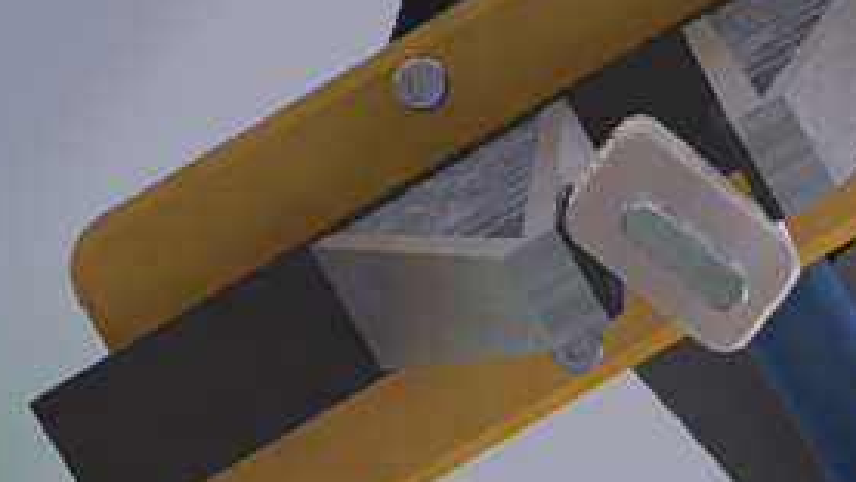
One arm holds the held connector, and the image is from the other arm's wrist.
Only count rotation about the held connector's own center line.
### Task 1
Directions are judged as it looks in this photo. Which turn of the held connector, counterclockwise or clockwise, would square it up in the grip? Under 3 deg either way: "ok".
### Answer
Clockwise
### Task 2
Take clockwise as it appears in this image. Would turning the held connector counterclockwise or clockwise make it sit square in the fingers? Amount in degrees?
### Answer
21 deg clockwise
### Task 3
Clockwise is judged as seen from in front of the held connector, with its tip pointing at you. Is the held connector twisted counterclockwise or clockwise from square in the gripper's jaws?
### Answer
Counterclockwise
